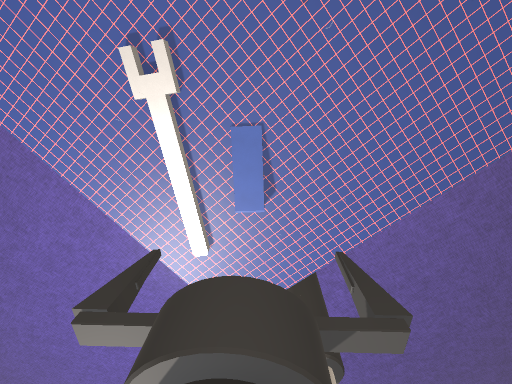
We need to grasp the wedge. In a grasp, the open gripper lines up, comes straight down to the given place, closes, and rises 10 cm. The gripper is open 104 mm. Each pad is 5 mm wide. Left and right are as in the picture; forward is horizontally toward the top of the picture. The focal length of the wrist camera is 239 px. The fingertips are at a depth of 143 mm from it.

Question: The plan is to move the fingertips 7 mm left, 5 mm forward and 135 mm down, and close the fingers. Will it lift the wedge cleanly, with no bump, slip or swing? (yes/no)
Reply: yes

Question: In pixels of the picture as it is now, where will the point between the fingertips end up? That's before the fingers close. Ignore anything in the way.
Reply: [248, 176]

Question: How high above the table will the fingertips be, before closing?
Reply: 6 mm
